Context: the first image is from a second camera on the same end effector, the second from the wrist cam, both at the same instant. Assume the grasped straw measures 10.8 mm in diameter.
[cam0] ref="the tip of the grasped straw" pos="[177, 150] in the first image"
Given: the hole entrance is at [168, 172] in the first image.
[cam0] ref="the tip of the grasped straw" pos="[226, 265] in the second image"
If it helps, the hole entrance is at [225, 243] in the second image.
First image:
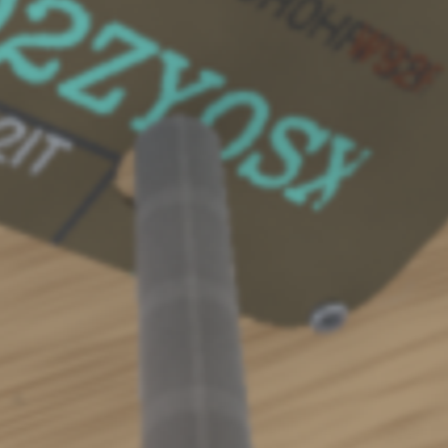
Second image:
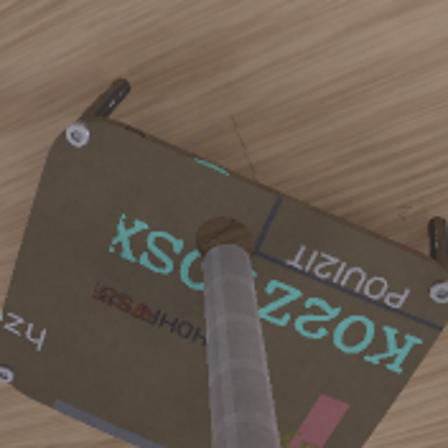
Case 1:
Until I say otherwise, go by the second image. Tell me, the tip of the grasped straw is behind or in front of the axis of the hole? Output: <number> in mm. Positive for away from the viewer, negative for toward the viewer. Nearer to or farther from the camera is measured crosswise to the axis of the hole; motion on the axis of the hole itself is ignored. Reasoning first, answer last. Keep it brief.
The second image: tip at [226, 265], hole at [225, 243]
The first image: tip at [177, 150], hole at [168, 172]
Let g be the gap along the axis, d the offset away from the second image's camera, and s the offset to the right in the second image
s ≈ 2.0 mm
In the second image it looks 4.4 mm out along the axis: 0.54 g + 0.84 d - 0.01 s = 4.4
In the first image it looks -2.1 mm out along the axis: 0.69 g - 0.44 d - 0.58 s = -2.1
Solving: g = 1.4 mm, d = 4.4 mm
Answer: 4.4

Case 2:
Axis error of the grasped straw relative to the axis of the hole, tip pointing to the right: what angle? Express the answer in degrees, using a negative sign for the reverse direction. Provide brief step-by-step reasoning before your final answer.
Tip at [226, 265]
50 mm back along its center line: [242, 406]
If it were straight, that would be at [172, 412]
The difference has a component of 62.3 px to the right
At about 5.79 px/mm, that's 62.3 / 5.79 = 10.8 mm
Its rear end leans asin(10.8 / 50) = 12° that way, so its tip points to the left
Answer: -12

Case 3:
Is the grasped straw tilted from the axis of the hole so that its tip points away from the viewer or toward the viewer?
Away
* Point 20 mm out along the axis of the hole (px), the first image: [215, 282]
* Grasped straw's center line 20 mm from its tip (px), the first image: [184, 261]
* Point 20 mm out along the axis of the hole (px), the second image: [206, 292]
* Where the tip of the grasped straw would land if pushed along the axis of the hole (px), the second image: [228, 261]
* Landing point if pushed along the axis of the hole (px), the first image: [174, 143]

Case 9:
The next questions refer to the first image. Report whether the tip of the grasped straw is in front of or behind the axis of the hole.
In front

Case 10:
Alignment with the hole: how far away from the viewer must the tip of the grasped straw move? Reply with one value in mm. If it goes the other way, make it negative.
4.2
